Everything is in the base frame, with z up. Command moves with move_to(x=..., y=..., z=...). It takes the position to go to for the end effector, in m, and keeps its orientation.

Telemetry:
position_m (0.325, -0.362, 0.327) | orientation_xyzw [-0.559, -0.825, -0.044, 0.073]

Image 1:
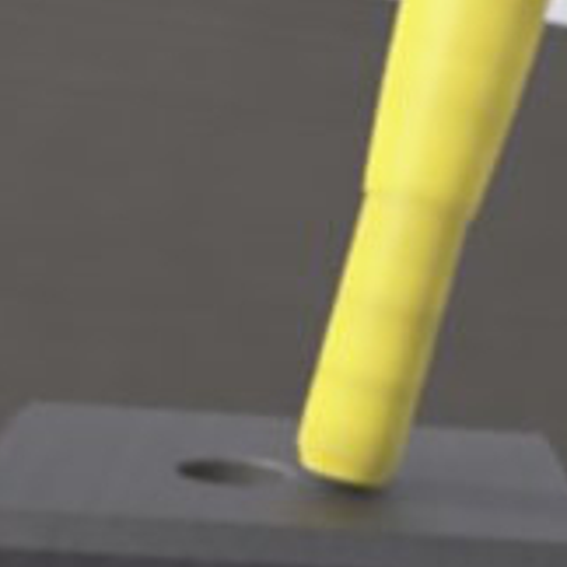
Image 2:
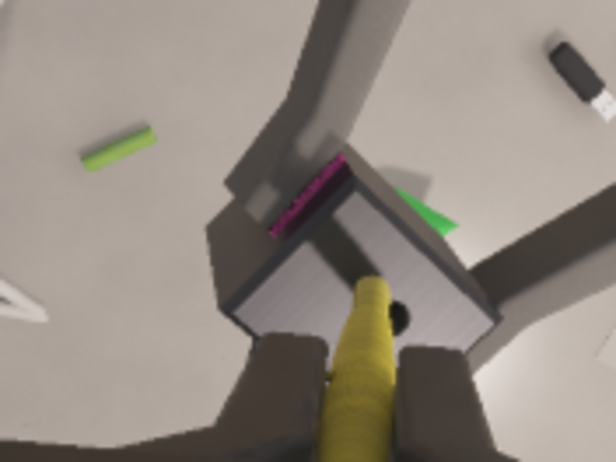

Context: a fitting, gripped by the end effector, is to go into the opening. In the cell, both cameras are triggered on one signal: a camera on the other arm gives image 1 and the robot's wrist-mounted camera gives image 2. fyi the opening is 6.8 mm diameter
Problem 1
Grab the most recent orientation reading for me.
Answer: [-0.559, -0.825, -0.044, 0.073]
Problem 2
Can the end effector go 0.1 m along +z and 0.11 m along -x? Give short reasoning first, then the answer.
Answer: Now at (0.325, -0.362, 0.327)
Move by (-0.110, 0.000, 0.100)
x: 0.325 - 0.110 = 0.215
y: -0.362 + 0.000 = -0.362
z: 0.327 + 0.100 = 0.427
So: move_to(x=0.215, y=-0.362, z=0.427)
